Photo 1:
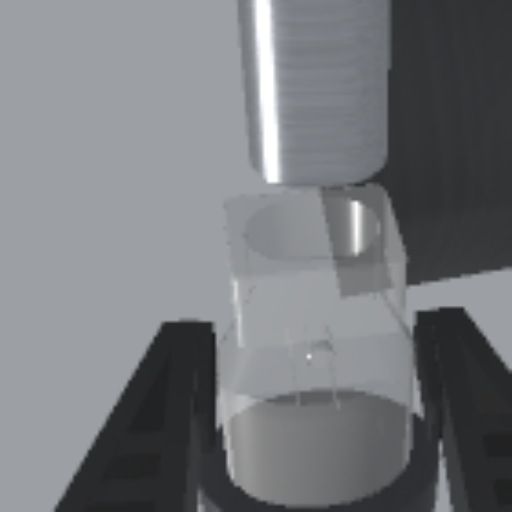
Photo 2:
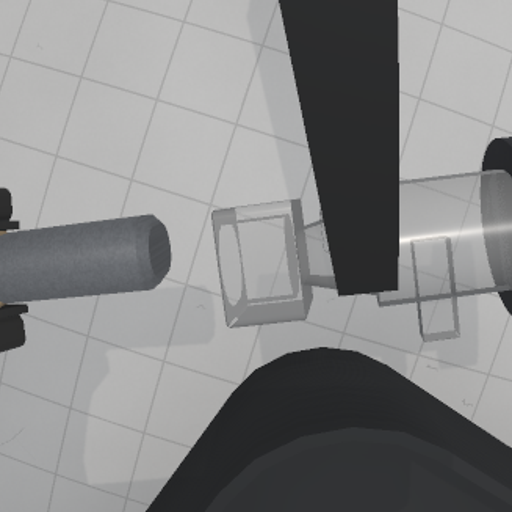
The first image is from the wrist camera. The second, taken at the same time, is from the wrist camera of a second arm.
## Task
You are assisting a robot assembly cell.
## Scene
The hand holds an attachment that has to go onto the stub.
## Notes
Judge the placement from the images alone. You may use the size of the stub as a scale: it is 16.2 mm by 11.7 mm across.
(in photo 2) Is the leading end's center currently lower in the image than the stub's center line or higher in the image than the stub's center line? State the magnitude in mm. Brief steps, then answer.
Leading end at [231, 262], stub at [160, 250]
Gap along the axis ≈ 11.6 mm
Pushed straight on, it lands at [161, 270]
Its miss has a component of 19.7 px down in the image
Scale that way ≈ 6.15 px/mm
Offset = 19.7 / 6.15 = 3.2 mm
Answer: Lower, 3.2 mm
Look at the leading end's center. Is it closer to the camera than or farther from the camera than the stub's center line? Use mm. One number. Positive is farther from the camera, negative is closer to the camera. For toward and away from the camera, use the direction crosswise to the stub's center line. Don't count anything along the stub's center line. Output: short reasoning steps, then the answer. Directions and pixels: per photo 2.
Photo 2: leading end at [231, 262], stub at [160, 250]
Photo 1: leading end at [312, 228], stub at [318, 166]
Let g be the gap along the axis, d the offset away from photo 2's camera, and s the offset downward in photo 2
s ≈ 3.2 mm
In photo 2 it looks 11.0 mm out along the axis: 0.96 g + 0.28 d = 11.0
In photo 1 it looks -1.1 mm across the axis (right is positive): 0.98 d - 0.18 s = -1.1
Solving: g = 11.6 mm, d = -0.5 mm
Answer: -0.5
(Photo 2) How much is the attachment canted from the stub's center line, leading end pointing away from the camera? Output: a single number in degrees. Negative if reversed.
0
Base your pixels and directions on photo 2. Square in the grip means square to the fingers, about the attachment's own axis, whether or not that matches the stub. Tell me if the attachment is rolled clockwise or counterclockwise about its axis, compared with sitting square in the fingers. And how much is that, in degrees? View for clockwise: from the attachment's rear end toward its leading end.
Clockwise, 5°
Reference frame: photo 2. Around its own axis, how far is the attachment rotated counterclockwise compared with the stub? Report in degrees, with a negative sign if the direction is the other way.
-5
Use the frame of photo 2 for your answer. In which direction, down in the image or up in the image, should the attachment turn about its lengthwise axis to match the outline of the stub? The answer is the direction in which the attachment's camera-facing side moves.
Down
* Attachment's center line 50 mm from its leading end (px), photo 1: [320, 481]
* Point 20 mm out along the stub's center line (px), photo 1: [322, 293]
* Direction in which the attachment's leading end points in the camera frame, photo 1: [0.01, -0.76, -0.65]
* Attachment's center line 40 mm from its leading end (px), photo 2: [480, 232]
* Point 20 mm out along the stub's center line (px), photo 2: [281, 236]
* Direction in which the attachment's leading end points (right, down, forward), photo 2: [-0.99, 0.12, 0.06]
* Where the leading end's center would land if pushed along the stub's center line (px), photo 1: [309, 152]
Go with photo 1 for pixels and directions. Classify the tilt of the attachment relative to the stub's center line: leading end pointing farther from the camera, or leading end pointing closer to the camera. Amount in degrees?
Farther, 1°
